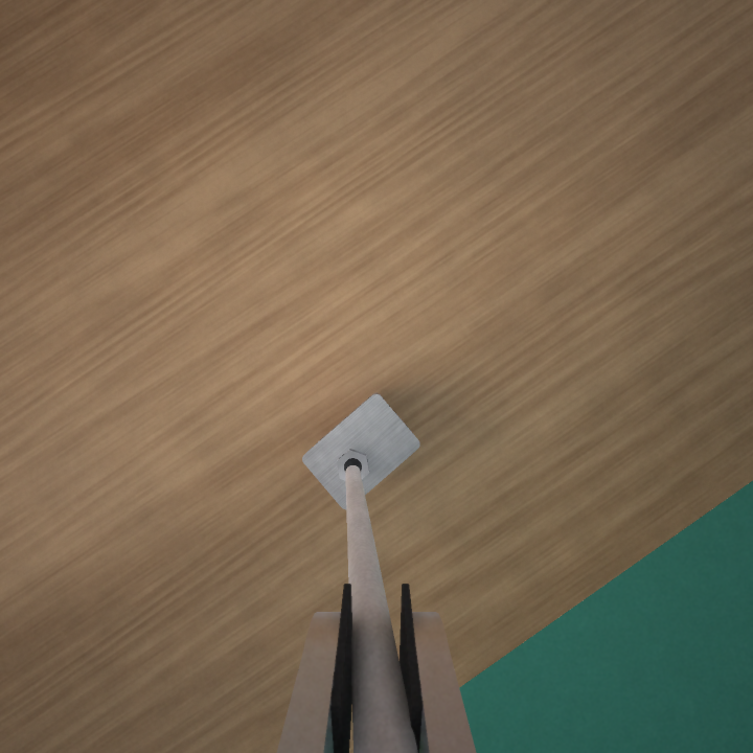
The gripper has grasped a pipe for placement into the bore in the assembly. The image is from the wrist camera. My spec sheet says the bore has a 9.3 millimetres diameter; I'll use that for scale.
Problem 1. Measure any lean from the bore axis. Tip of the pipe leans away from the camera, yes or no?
Yes
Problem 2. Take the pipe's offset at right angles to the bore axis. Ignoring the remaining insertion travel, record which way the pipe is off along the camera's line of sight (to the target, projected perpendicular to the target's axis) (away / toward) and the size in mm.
Away, 0.9 mm
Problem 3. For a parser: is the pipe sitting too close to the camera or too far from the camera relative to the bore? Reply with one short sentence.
It is too far from the camera.
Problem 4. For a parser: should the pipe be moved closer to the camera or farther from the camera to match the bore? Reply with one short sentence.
It should be moved closer to the camera.
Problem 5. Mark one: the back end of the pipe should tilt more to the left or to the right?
left
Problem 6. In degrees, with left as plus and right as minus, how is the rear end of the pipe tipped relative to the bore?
-6°
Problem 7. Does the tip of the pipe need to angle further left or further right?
Further right
